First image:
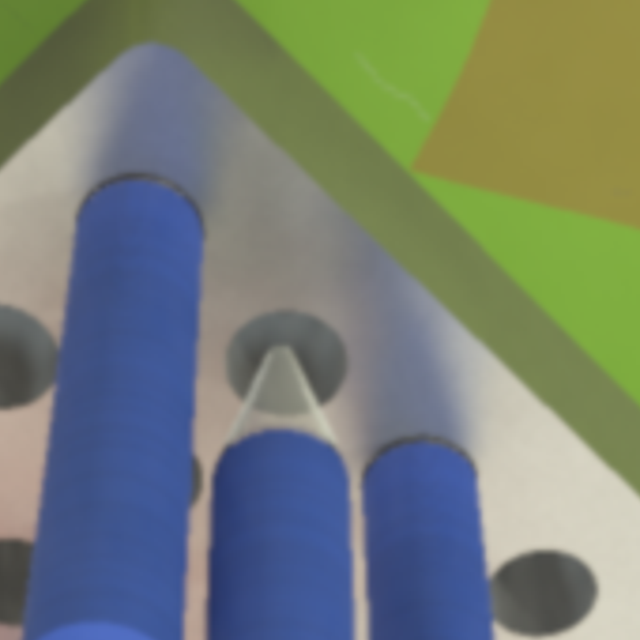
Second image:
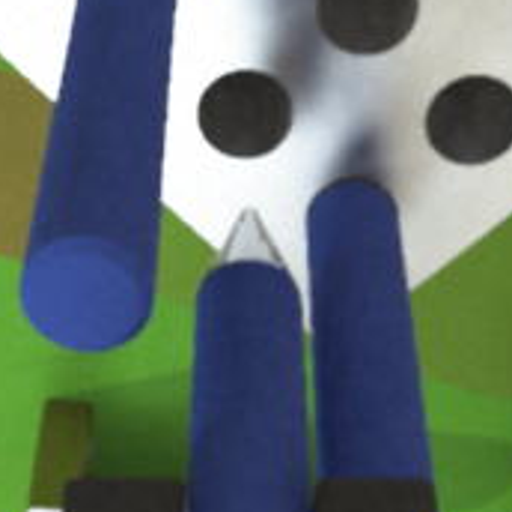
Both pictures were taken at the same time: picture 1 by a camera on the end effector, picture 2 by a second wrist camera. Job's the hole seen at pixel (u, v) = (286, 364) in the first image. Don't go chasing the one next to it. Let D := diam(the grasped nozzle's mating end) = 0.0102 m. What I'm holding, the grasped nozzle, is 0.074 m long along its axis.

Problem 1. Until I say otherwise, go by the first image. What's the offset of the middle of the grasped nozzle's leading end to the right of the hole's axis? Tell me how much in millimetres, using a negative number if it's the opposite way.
-0.5
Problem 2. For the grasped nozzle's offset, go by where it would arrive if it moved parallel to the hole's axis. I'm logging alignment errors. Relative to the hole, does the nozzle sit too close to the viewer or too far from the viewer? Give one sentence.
It sits too close to the viewer.
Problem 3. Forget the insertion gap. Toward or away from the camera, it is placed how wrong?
Too much toward the camera
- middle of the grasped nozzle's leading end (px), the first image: [280, 356]
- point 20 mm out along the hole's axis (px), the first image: [286, 503]
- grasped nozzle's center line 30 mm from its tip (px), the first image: [280, 589]
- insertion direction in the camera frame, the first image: [0.00, -0.70, 0.72]
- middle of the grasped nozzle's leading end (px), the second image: [248, 215]
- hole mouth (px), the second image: [244, 115]
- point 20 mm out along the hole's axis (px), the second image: [243, 207]
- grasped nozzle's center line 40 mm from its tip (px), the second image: [248, 443]
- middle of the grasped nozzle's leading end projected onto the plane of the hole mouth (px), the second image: [248, 172]
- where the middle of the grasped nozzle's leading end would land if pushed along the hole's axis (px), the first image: [280, 295]
